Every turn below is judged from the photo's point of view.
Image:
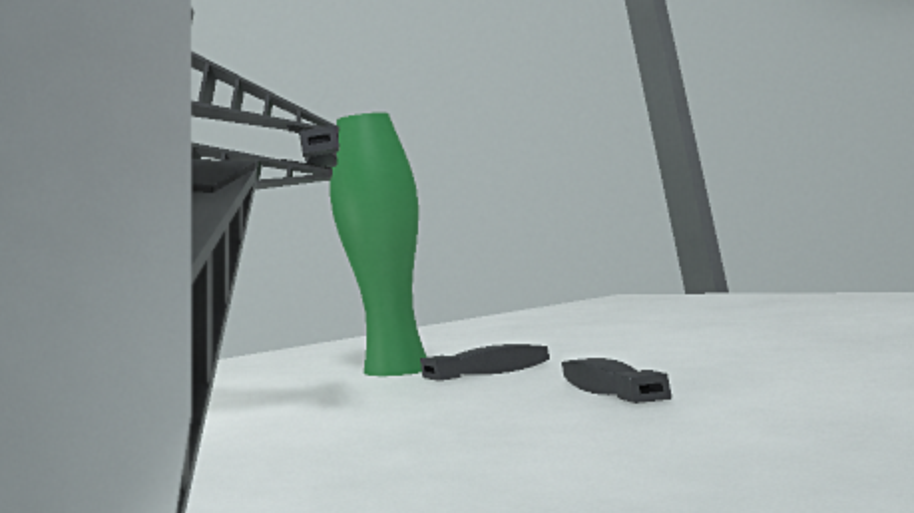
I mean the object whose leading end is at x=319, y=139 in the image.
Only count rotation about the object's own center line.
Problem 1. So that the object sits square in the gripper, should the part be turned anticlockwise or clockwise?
Clockwise
